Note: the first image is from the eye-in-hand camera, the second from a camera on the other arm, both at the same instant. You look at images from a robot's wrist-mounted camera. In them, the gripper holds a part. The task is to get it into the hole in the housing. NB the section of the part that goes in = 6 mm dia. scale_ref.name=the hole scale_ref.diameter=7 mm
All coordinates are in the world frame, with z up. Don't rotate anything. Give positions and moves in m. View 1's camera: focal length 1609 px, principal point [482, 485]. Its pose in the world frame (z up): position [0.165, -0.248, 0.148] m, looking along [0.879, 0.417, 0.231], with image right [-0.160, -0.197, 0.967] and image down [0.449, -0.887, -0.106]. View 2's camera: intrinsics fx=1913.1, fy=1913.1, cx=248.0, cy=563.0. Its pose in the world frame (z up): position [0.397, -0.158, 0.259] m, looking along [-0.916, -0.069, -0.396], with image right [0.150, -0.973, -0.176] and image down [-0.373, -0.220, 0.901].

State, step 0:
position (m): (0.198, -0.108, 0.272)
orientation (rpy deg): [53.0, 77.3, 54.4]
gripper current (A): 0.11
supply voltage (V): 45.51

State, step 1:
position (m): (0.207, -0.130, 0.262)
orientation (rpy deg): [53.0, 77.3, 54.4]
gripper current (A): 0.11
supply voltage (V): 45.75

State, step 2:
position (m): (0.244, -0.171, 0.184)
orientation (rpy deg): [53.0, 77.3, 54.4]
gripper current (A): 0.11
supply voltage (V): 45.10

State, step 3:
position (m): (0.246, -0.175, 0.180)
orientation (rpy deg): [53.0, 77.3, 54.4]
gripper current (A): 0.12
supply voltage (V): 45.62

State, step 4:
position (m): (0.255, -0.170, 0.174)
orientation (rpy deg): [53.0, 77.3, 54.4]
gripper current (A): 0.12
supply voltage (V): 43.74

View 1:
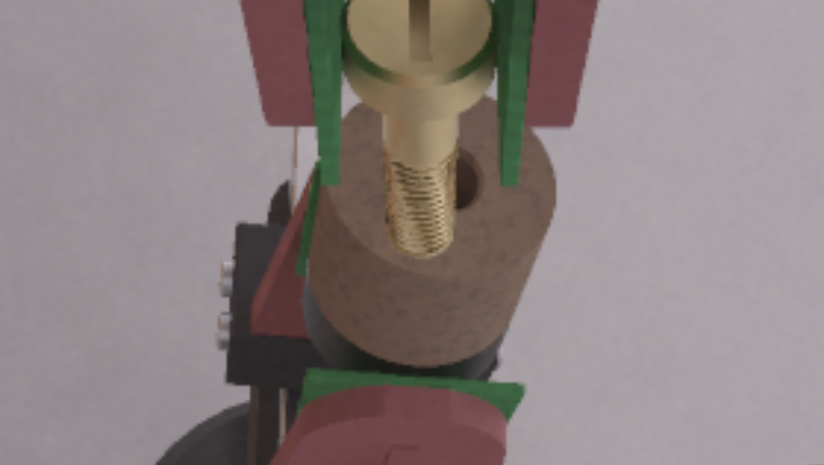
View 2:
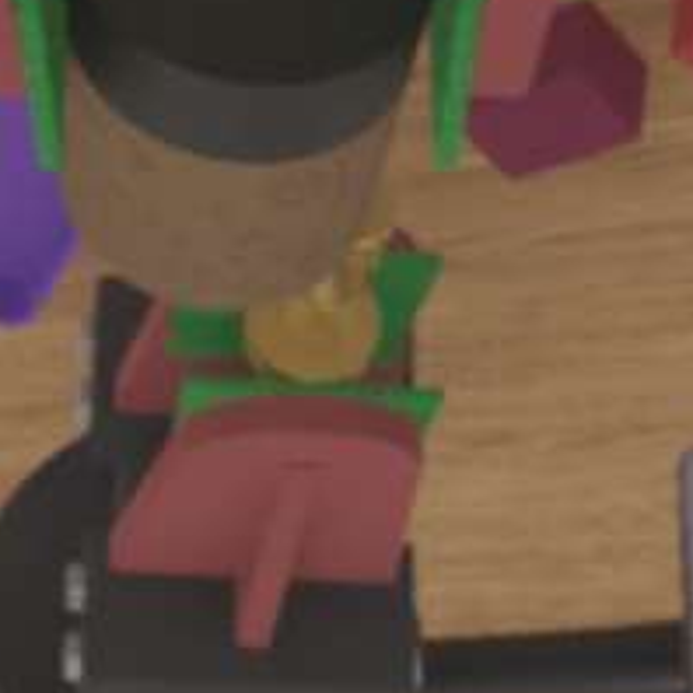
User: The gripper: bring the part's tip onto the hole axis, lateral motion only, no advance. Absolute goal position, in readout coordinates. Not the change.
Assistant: (0.255, -0.159, 0.179)

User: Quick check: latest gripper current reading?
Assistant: 0.12 A
